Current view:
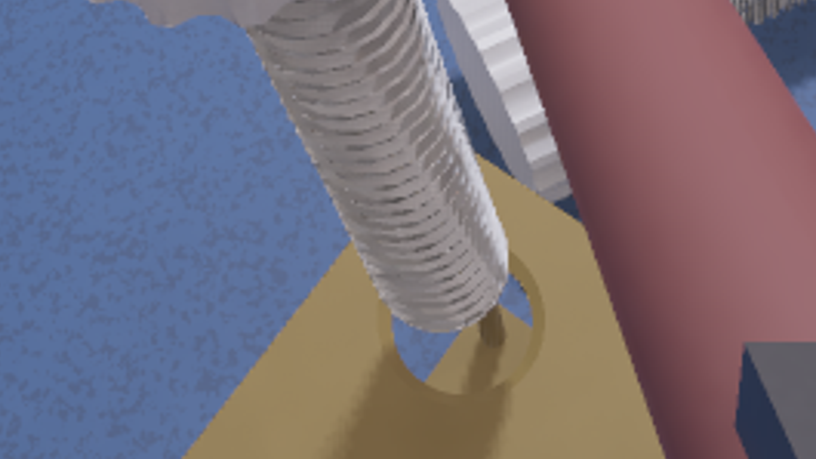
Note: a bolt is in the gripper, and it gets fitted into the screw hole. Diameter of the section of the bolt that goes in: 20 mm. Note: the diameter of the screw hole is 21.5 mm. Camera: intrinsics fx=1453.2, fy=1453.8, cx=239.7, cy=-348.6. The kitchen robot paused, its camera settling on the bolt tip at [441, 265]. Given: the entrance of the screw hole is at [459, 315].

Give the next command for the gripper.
Swing the bolt's tail end 2.1 degrees right and 2.2 degrees towards the camera, pivoting on its tip. Move the bolt 1.0 mm away from the camera. Then push it straight in.

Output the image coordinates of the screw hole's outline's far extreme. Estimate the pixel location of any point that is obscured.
[437, 249]

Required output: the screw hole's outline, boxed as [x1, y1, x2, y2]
[389, 245, 531, 390]

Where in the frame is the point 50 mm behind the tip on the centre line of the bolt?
[363, 80]

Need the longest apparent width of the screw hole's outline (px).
145 px

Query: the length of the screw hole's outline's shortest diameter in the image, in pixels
141 px

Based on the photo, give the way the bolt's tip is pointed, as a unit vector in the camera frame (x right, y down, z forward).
[0.28, 0.71, 0.64]

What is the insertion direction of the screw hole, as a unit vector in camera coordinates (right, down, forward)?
[0.23, 0.70, 0.67]

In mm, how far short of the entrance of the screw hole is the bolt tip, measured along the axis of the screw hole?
20.8 mm

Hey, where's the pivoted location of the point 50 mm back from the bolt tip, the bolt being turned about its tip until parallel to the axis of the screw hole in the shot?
[382, 89]

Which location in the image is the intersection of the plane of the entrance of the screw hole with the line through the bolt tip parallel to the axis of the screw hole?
[460, 322]
